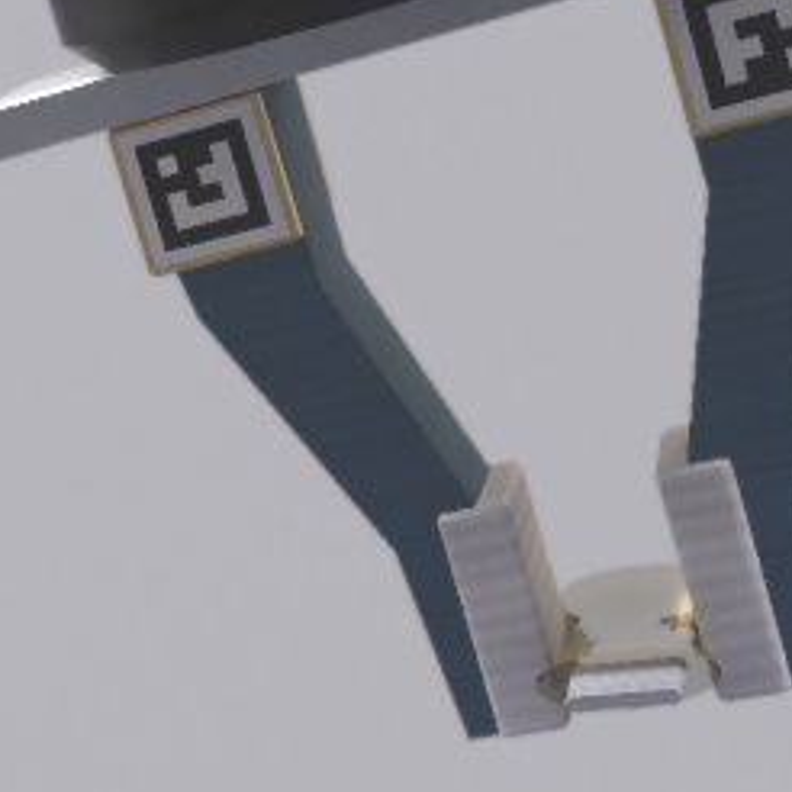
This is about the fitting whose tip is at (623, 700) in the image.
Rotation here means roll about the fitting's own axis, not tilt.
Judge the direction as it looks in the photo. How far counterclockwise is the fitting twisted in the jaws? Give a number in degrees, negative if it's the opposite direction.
-5

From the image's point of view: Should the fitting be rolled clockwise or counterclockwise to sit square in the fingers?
counterclockwise

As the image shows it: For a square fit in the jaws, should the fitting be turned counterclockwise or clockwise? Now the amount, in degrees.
counterclockwise, 5°
